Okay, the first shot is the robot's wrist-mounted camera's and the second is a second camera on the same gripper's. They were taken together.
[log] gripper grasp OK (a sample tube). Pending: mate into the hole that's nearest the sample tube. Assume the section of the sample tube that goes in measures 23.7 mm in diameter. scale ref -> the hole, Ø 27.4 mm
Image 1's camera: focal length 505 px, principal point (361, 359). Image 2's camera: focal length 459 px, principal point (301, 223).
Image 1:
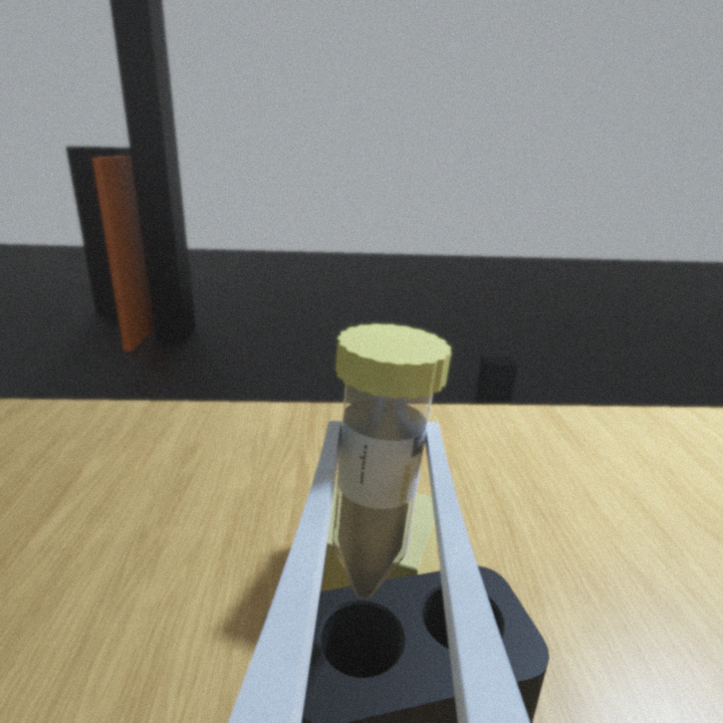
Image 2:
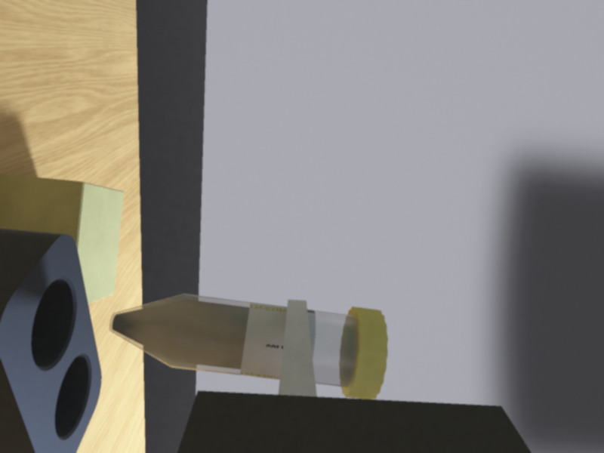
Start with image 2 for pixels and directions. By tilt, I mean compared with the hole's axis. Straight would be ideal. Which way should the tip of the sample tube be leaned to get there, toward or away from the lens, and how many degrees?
Away from the lens, 2.7°
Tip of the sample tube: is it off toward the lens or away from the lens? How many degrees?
Toward the lens, 2.7°
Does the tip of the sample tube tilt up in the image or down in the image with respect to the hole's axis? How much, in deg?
up, 2.2°
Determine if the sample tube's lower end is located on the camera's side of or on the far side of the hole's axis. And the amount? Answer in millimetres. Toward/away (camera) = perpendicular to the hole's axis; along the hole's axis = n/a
far side, 3 mm
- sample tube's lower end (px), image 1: (363, 592)
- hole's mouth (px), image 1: (361, 636)
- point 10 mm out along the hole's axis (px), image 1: (362, 614)
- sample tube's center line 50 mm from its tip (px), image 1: (379, 463)
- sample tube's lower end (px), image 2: (112, 321)
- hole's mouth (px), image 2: (56, 322)
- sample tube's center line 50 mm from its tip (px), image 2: (265, 340)
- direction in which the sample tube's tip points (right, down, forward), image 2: [-0.99, -0.14, -0.09]
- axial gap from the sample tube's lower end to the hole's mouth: 16 mm
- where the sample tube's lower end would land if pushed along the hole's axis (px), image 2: (61, 317)
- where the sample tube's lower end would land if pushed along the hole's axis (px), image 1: (362, 627)
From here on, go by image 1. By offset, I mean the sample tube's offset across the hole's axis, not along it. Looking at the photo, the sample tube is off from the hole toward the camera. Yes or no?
No
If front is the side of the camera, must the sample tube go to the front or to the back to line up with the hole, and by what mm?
To the front, 3 mm.
